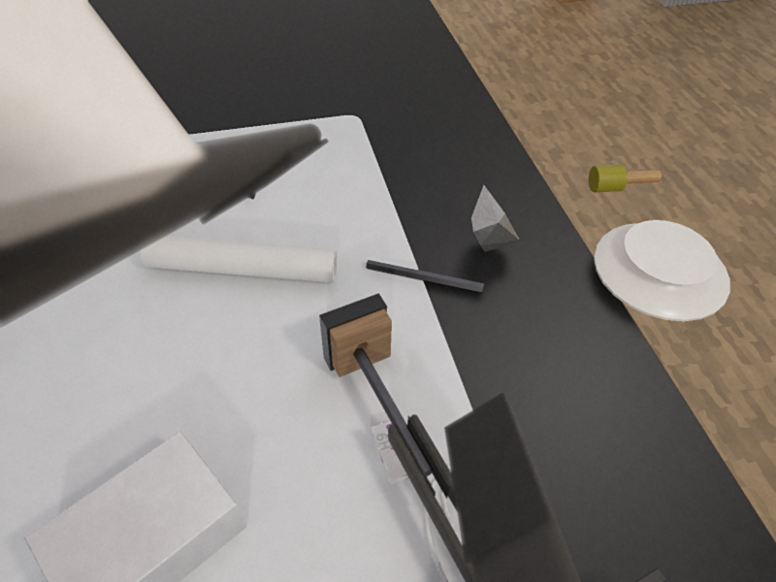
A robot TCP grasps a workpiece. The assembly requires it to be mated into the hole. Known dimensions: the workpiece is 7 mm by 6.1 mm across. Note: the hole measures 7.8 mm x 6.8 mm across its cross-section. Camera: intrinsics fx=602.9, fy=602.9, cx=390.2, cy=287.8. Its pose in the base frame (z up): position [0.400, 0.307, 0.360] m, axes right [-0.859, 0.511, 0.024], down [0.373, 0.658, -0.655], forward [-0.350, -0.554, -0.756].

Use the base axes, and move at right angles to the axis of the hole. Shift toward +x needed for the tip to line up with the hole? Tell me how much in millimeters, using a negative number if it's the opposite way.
-3

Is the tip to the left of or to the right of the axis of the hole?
left

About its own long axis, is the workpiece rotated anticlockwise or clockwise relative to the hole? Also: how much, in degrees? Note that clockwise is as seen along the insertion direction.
Unclear from this view: somewhere between 10° clockwise and 26° anticlockwise. A closer look or another angle would help.

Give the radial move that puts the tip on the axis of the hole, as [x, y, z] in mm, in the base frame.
[-2.9, 0.2, 2.1]

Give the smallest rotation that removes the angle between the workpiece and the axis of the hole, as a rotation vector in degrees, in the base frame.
[0, 0, 0]

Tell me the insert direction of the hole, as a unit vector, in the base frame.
[-0.07, -1.00, 0.00]

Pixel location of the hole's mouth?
(362, 347)

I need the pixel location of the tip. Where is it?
(358, 351)

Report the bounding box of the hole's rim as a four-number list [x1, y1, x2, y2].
[356, 342, 368, 351]

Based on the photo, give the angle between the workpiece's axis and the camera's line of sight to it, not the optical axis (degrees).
58°

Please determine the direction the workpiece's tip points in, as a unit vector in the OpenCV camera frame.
[-0.45, -0.68, 0.58]

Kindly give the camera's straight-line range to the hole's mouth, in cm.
34.7 cm

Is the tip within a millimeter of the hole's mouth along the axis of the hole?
yes

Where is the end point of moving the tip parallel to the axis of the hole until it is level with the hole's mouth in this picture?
(358, 351)
